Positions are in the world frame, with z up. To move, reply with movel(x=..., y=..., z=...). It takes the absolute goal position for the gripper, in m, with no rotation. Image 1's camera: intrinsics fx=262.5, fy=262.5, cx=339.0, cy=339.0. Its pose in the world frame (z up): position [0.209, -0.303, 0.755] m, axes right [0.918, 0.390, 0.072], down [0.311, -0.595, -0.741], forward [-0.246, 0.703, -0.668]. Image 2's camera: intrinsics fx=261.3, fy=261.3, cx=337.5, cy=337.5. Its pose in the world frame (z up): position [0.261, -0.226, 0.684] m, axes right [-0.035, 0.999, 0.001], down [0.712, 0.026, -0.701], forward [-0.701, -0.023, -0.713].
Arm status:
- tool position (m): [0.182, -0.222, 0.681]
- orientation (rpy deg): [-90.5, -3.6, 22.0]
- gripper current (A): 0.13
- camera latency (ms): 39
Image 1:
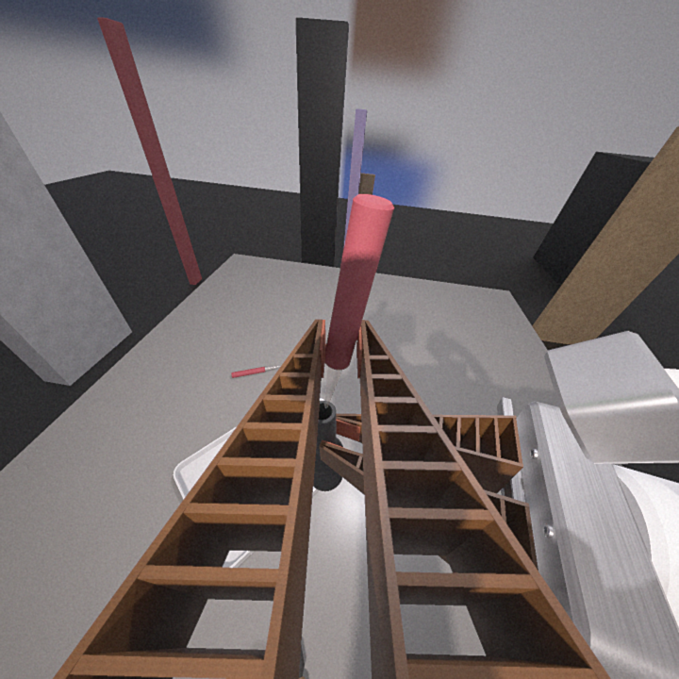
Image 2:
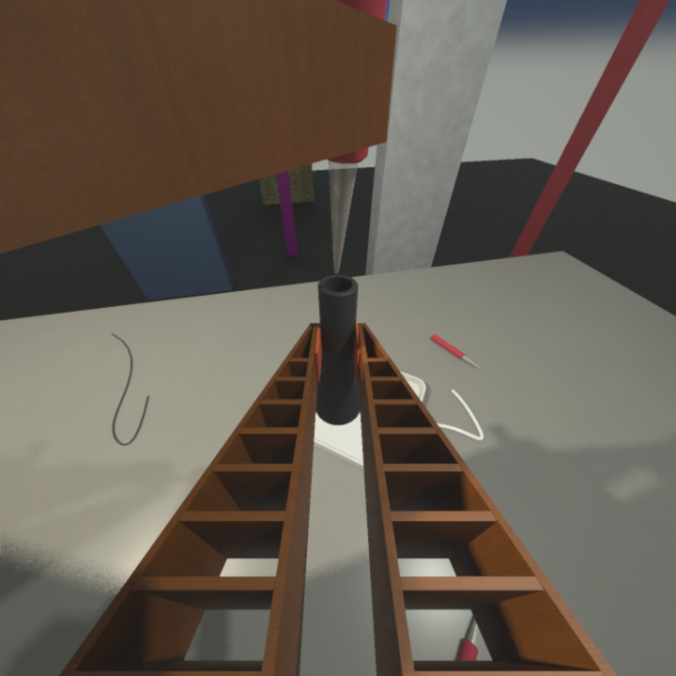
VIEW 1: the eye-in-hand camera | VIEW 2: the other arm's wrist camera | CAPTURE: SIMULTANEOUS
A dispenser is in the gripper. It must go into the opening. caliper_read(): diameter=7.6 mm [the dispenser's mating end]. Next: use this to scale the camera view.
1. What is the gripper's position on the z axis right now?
0.681

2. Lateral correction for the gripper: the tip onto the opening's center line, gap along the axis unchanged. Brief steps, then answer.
Now at [0.182, -0.222, 0.681]
Move by [-0.003, 0.001, 0.000]
x: 0.182 - 0.003 = 0.179
y: -0.222 + 0.001 = -0.221
z: 0.681 + 0.000 = 0.681
Answer: movel(x=0.179, y=-0.221, z=0.681)

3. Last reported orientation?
[-90.5, -3.6, 22.0]

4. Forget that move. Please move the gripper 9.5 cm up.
movel(x=0.182, y=-0.222, z=0.776)
